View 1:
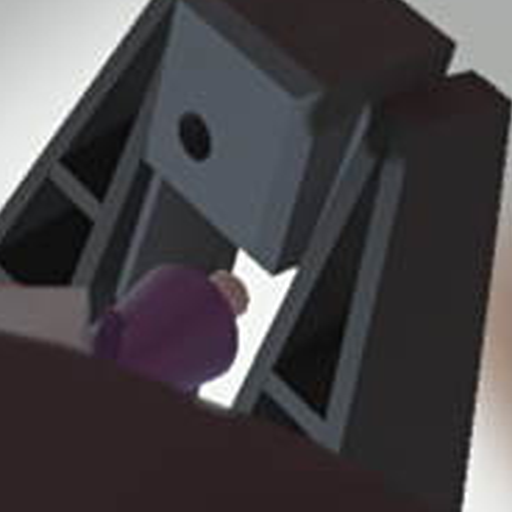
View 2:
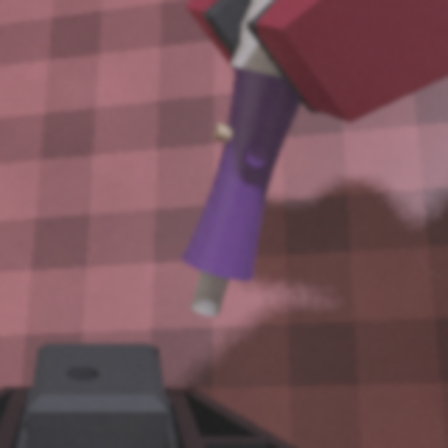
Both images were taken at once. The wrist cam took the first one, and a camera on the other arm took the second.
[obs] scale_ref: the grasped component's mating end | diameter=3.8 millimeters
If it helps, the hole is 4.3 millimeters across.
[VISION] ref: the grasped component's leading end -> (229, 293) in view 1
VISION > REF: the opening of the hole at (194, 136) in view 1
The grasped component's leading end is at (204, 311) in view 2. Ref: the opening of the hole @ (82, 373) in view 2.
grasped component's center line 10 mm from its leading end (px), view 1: (153, 346)
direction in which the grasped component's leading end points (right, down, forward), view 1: [0.55, -0.44, 0.71]
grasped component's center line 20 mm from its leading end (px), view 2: (248, 160)
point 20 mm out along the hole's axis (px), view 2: (82, 227)
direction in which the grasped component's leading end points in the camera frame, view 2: [-0.24, 0.95, 0.20]
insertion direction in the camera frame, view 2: [0.00, 0.95, 0.31]
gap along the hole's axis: 0.9 cm
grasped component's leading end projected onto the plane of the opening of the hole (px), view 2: (202, 376)
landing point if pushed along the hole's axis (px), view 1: (316, 256)
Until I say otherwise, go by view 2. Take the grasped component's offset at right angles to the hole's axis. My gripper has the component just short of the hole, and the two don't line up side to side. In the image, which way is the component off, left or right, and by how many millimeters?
Right, 16 mm
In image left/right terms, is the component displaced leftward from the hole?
No
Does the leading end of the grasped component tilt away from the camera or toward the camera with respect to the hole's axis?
toward
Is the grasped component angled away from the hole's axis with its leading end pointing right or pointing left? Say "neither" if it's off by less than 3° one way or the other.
left
